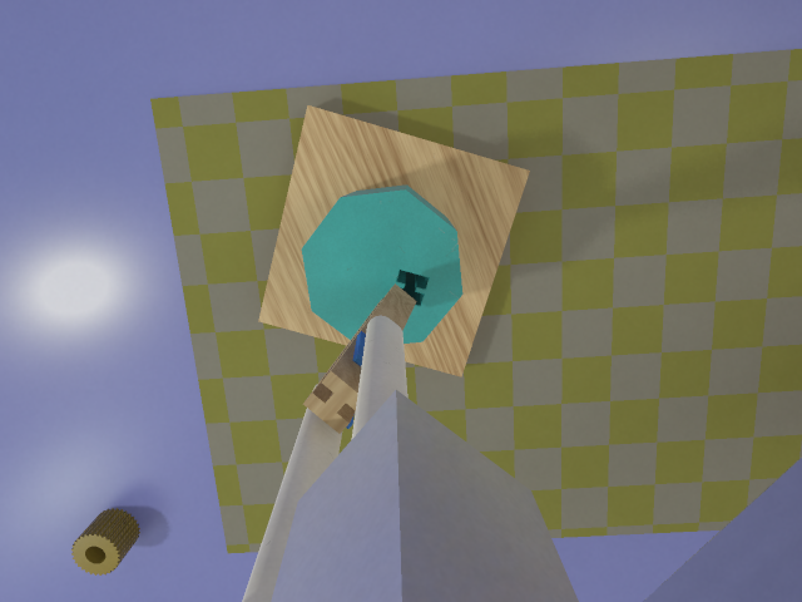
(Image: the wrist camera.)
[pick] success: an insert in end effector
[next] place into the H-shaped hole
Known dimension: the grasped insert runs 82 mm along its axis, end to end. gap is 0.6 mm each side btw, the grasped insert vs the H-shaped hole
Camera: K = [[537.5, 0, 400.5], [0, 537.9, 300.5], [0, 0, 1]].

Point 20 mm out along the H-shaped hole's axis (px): (410, 301)
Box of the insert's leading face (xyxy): [379, 283, 414, 321]
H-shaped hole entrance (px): (410, 288)
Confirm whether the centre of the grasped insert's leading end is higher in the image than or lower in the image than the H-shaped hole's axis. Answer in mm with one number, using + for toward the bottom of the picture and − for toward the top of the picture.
3.1
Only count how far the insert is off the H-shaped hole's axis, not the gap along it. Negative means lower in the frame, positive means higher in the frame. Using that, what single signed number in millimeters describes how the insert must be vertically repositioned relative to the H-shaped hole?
+3.1 mm
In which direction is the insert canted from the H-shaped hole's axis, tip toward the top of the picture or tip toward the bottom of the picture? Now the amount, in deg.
0°
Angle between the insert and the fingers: 10°
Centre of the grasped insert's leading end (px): (397, 302)
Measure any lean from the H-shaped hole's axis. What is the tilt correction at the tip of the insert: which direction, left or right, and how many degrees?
Left, 7°
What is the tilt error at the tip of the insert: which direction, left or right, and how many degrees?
Right, 7°
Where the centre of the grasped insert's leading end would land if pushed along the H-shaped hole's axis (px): (397, 296)
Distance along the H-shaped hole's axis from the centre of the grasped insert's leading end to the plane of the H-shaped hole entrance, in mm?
Unclear when looking along the axis: roughly 0 to 13 mm. A look from the side would settle it.
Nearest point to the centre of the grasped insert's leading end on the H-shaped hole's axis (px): (410, 294)
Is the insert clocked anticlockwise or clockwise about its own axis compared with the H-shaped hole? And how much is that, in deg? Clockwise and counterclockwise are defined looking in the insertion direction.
Clockwise, 24°
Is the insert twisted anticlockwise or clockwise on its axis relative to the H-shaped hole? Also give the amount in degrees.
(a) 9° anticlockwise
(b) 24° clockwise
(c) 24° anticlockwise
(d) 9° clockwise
b
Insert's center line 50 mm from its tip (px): (367, 350)
